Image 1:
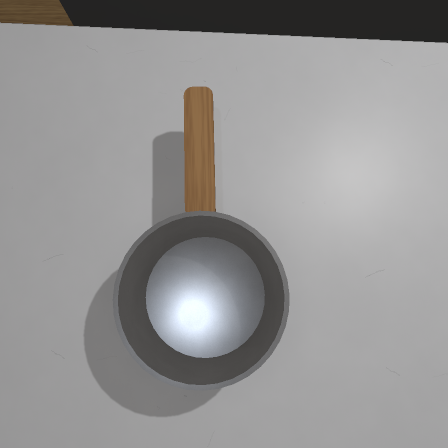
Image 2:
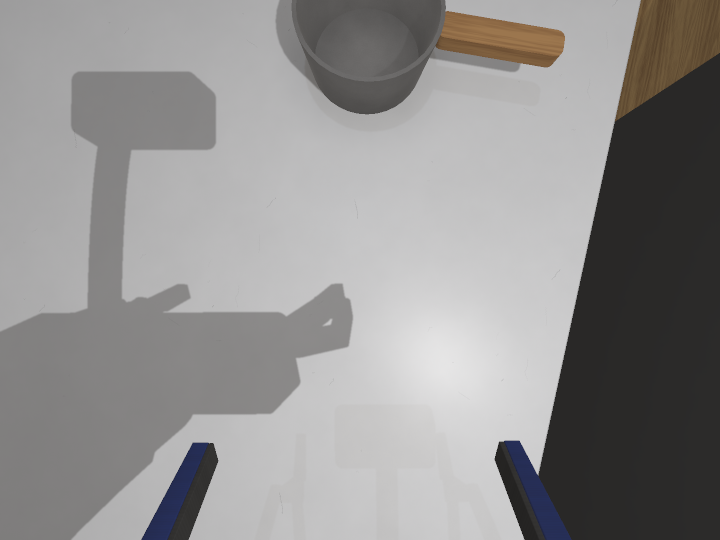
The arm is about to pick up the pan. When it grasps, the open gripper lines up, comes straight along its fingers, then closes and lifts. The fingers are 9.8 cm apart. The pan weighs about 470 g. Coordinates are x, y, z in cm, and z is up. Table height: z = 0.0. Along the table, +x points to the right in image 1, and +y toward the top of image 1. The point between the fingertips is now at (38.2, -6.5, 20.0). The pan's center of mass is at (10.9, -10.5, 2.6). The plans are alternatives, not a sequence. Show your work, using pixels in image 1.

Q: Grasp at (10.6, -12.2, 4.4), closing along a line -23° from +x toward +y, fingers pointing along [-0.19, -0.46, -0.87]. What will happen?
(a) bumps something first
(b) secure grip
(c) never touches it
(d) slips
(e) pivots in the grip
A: Open fingertips: (136, 286) and (260, 339)
Their height above the table: 4.4 cm
Way in: a finger hits the pan at (279, 323).
Answer: a

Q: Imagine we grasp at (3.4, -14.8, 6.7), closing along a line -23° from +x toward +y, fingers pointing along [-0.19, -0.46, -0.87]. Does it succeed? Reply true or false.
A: Open fingertips: (20, 325) and (154, 384)
Their height above the table: 6.7 cm
Way in: clear.
Between the pads: nothing. They close 0.1 cm to the side of it.
Answer: false
